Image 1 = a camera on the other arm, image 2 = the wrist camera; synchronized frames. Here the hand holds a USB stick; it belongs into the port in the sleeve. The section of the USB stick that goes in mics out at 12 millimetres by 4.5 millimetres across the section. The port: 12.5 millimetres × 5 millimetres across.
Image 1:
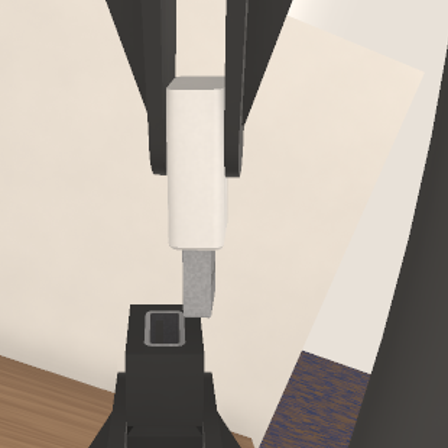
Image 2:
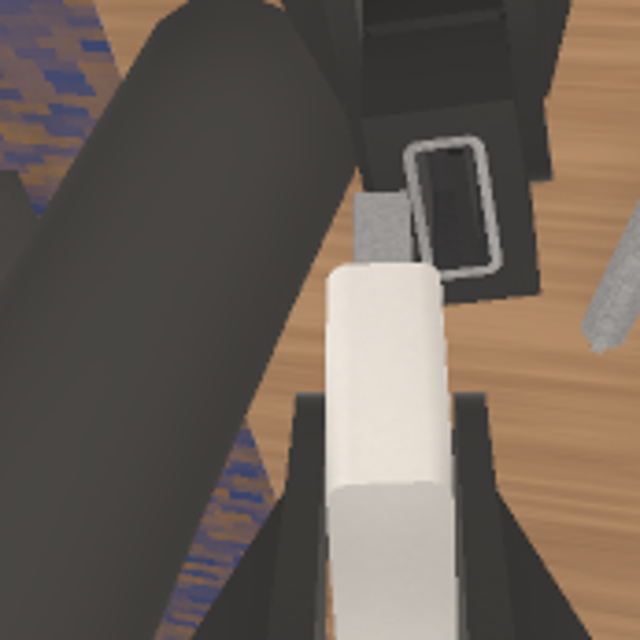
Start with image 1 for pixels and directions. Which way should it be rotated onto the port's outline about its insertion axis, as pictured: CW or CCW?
CCW
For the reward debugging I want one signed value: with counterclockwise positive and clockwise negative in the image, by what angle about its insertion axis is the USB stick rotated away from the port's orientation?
-7°
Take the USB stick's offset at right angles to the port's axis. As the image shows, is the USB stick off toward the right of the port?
Yes
